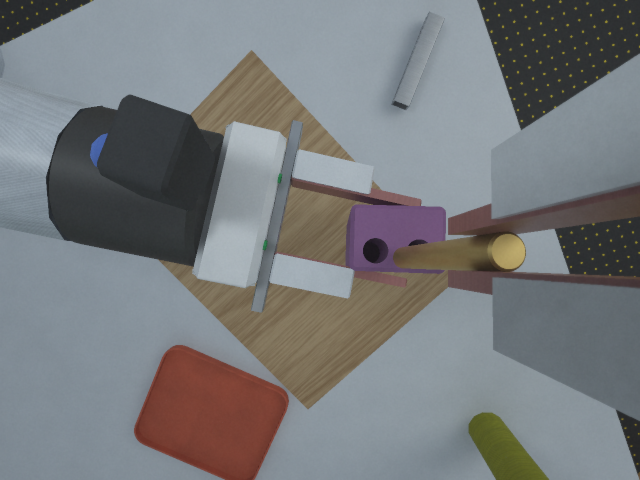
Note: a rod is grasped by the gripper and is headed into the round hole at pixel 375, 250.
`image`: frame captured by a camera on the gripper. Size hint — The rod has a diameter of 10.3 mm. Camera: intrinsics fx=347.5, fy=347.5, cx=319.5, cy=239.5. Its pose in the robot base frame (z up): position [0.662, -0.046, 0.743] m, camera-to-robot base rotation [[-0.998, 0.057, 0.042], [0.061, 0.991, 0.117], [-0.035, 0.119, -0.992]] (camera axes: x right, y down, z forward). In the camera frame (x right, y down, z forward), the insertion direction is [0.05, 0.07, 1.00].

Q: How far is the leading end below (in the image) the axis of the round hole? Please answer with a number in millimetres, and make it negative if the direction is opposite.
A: 3.6

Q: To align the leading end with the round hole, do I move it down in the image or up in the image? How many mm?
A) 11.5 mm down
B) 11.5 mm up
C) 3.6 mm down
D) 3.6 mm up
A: D

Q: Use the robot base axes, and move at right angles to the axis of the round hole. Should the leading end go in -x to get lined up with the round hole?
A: No

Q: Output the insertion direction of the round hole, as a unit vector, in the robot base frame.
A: [0.00, 0.19, -0.98]

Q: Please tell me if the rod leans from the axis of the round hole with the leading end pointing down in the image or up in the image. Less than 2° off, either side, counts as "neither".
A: neither

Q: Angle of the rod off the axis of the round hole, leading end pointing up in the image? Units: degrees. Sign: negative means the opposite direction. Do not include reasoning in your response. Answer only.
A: 0

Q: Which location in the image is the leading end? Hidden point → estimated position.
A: [402, 257]

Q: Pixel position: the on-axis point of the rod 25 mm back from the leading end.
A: [422, 256]

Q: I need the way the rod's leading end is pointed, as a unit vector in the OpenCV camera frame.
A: [-0.09, 0.07, 0.99]

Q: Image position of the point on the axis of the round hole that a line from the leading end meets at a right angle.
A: [376, 250]

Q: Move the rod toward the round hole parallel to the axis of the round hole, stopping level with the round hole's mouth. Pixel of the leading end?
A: [401, 257]
